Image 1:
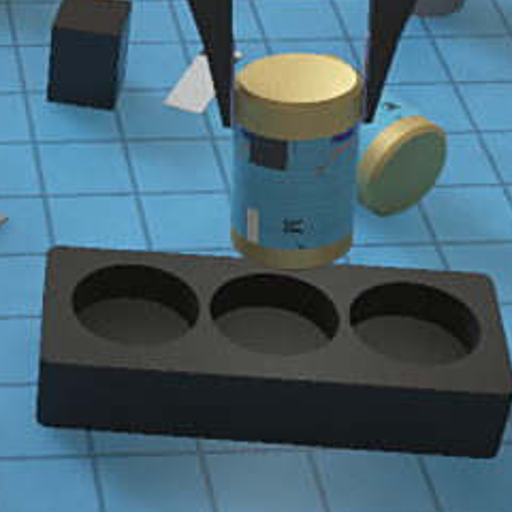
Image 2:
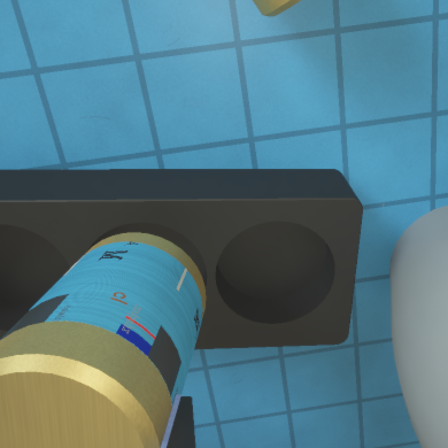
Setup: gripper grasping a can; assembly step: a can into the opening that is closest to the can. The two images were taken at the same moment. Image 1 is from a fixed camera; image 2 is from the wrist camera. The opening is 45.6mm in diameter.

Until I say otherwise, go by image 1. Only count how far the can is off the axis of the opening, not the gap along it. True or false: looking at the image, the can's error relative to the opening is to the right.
True
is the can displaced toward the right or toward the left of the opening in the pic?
toward the right
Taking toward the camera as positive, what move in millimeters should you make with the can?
11 mm
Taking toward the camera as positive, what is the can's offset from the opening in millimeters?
-11 mm
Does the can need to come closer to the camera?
Yes.
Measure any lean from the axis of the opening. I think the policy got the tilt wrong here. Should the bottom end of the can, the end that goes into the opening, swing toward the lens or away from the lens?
away
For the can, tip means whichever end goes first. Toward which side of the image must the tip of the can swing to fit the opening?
Left
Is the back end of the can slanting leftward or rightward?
It slants leftward.
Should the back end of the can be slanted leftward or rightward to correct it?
It should be slanted rightward.
